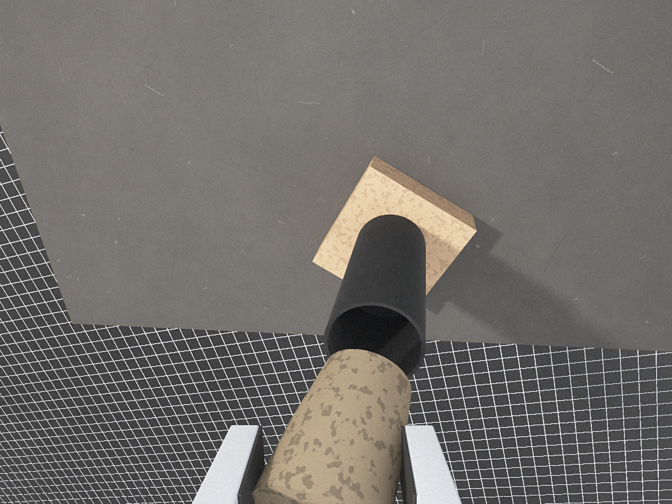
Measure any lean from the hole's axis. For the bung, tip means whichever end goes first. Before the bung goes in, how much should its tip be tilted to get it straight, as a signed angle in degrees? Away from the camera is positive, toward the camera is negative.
+13°
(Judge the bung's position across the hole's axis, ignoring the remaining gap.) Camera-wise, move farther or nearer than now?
Farther
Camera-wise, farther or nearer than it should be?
Nearer
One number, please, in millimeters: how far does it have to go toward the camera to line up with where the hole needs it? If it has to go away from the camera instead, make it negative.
-0.9 mm
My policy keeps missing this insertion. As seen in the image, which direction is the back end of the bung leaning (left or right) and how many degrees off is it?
Left, 8 degrees
